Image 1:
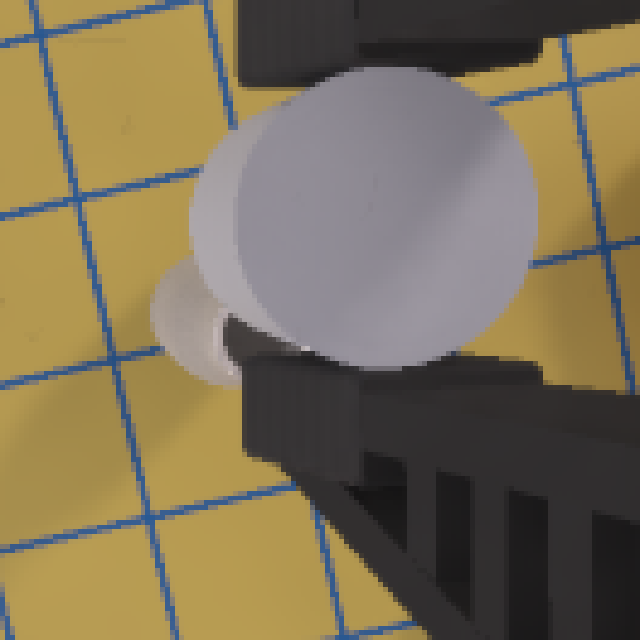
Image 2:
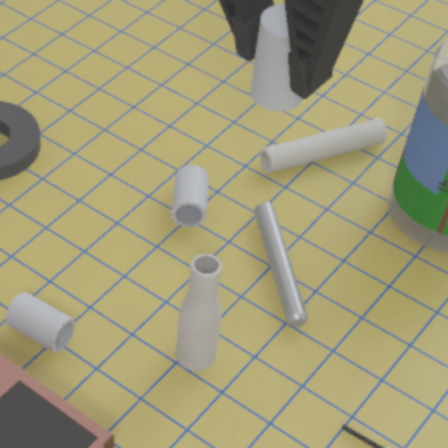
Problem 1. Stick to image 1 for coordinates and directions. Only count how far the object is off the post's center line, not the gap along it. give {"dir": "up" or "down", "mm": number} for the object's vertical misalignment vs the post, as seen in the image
{"dir": "up", "mm": 13.7}

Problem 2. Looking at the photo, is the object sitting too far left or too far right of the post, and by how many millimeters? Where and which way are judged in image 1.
Too far left, 9.1 mm

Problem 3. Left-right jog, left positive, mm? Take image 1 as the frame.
-9.1 mm

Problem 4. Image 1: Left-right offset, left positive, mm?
9.1 mm
